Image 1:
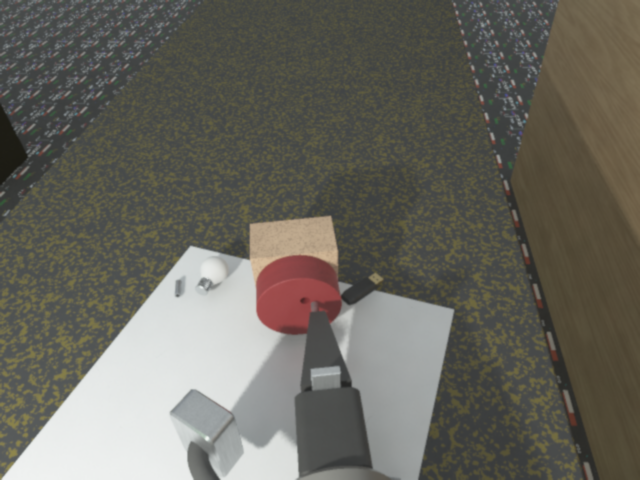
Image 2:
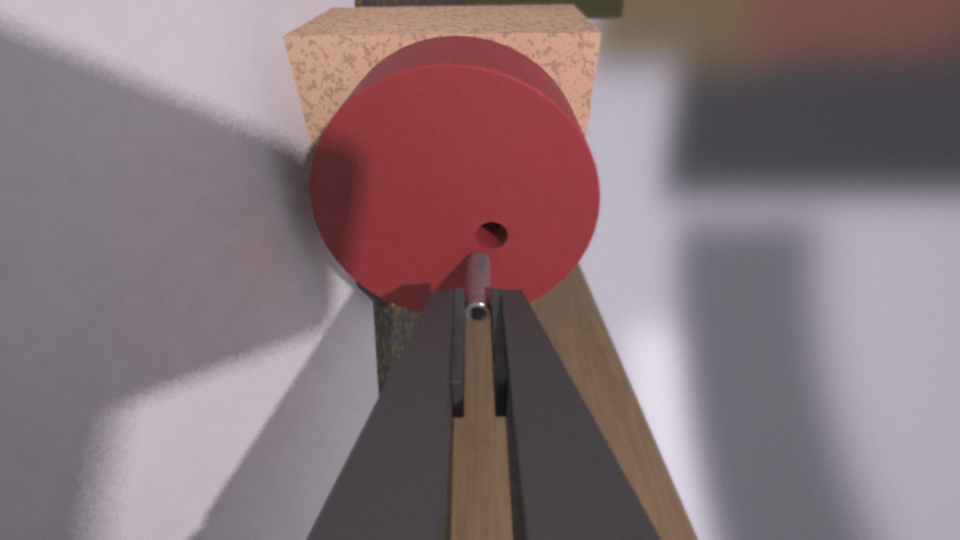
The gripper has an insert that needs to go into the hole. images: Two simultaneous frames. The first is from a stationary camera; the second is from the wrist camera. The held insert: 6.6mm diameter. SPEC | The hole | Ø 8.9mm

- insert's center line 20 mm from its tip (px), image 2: (477, 312)
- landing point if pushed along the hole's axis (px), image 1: (314, 302)
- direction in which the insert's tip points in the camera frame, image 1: [-0.10, -0.67, 0.74]
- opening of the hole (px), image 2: (491, 235)
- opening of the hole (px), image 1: (305, 300)
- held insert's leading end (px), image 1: (314, 304)
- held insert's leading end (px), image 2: (478, 262)
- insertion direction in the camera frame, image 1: [-0.10, -0.67, 0.74]
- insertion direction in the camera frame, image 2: [0.01, -0.63, 0.78]
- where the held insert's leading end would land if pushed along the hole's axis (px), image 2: (478, 258)
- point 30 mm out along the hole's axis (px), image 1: (308, 328)

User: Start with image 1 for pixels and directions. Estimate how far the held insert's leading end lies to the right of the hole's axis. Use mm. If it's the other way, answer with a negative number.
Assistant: +7.7
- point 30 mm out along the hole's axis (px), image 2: (492, 312)

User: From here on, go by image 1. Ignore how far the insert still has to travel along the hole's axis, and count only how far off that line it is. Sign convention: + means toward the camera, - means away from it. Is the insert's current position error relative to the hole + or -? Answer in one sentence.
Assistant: The error is -.

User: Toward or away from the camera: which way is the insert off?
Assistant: Away from the camera

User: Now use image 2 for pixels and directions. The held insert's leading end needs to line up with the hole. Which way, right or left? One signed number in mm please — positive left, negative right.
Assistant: -3.6

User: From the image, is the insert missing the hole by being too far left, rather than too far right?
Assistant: Yes
